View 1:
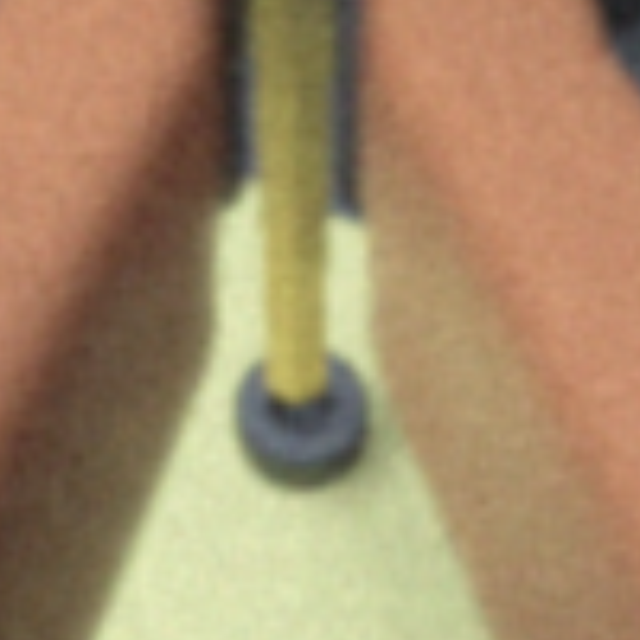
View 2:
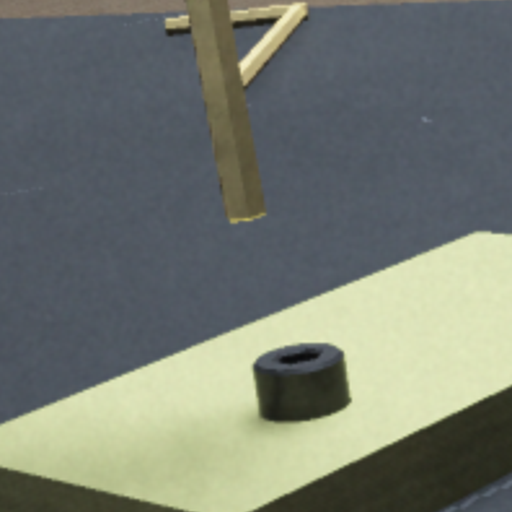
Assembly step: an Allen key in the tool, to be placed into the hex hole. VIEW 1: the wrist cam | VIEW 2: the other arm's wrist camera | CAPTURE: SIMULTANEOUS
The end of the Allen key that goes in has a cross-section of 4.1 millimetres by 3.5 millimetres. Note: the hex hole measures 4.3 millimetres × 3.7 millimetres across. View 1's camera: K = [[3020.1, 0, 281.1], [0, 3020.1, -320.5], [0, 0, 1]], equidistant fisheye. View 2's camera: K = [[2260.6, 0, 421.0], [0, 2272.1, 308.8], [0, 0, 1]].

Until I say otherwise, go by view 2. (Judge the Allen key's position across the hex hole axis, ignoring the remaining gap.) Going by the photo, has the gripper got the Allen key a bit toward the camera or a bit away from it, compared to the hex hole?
A bit away from the camera, 1.6 mm.
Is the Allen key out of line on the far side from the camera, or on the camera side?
On the far side from the camera, 1.6 mm.
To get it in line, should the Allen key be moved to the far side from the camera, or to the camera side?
To the camera side, 1.6 mm.
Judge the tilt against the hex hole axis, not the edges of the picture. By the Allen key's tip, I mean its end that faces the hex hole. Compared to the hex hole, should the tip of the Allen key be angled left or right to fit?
Left.
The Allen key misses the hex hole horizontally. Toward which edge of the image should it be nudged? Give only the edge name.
right
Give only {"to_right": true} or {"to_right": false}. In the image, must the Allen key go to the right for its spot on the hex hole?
{"to_right": true}
